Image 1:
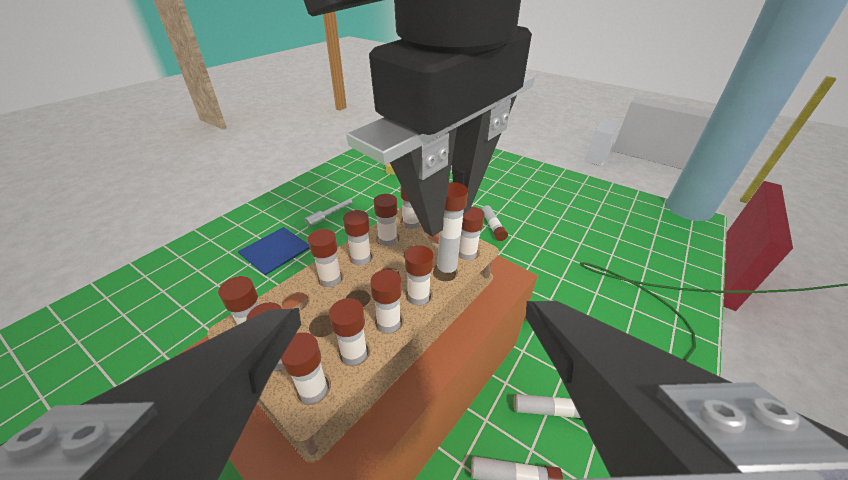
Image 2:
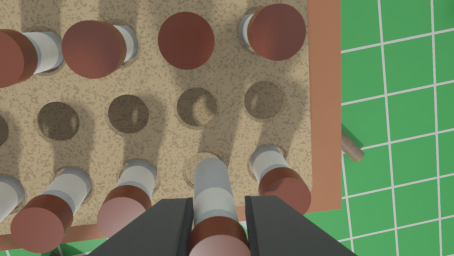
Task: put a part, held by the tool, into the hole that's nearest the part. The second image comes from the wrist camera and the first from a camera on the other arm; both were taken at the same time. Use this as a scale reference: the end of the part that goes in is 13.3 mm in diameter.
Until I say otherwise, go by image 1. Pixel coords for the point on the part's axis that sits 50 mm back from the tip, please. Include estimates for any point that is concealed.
[452, 203]
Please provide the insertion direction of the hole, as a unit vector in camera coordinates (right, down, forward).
[-0.02, 0.77, 0.64]
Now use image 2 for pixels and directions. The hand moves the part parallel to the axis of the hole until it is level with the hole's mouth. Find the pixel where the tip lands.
[210, 170]
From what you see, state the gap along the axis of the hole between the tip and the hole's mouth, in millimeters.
2.5 mm
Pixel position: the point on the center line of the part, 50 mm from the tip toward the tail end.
[218, 242]
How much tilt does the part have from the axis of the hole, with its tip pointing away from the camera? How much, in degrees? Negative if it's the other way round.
0
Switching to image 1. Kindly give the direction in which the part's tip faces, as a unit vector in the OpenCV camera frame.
[-0.02, 0.77, 0.64]
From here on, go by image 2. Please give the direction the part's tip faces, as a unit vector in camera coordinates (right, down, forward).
[-0.09, -0.26, 0.96]
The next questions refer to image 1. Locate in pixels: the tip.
[447, 266]
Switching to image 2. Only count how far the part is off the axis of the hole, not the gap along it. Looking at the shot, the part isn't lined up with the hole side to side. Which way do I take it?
Left
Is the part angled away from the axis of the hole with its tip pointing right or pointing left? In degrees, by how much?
0°
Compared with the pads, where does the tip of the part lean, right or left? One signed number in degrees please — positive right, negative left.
-4
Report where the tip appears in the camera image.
[211, 172]
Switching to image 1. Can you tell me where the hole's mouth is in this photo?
[444, 271]
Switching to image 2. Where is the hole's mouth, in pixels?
[204, 171]
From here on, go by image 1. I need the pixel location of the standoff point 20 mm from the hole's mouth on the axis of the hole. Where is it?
[446, 248]
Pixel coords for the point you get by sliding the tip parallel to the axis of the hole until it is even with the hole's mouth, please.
[446, 269]
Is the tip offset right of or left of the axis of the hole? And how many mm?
right, 1.4 mm
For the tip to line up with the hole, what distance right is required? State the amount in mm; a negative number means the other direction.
-1.4
